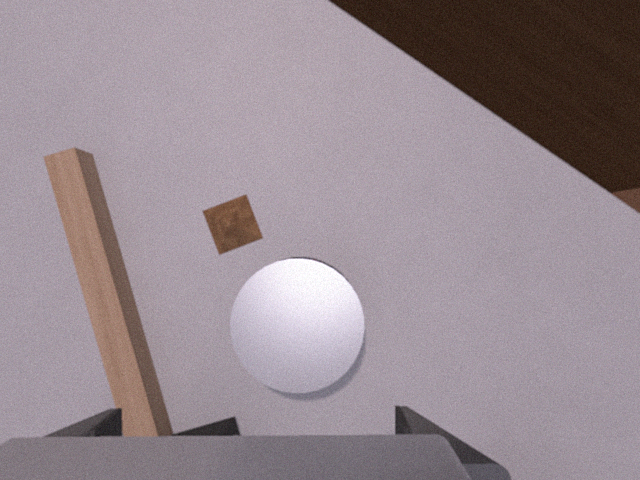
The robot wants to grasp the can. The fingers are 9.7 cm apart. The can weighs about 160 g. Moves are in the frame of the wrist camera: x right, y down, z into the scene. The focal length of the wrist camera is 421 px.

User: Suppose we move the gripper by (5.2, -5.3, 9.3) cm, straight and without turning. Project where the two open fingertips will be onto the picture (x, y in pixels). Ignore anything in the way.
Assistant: (288, 264) and (457, 262)

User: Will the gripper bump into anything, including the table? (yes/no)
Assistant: no

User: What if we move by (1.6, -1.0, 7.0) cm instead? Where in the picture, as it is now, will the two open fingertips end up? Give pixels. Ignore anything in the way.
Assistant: (216, 349) and (402, 347)

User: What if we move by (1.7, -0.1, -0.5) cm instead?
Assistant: (166, 433) and (447, 430)

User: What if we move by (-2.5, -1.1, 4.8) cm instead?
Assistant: (117, 361) and (324, 359)

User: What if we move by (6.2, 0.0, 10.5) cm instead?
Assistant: (306, 351) and (466, 349)
